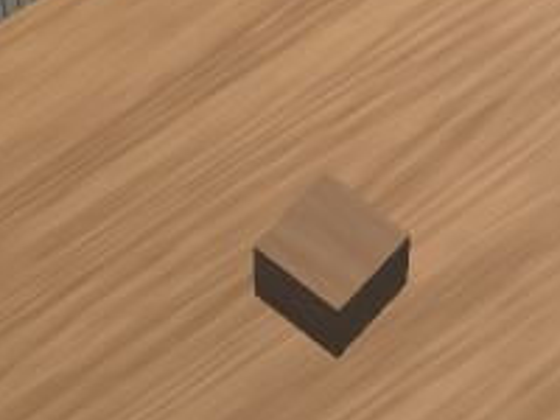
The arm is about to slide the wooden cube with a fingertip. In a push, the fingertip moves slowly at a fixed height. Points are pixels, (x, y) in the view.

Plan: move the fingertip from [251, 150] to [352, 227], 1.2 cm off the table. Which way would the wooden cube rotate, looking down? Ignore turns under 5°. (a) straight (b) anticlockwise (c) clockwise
c
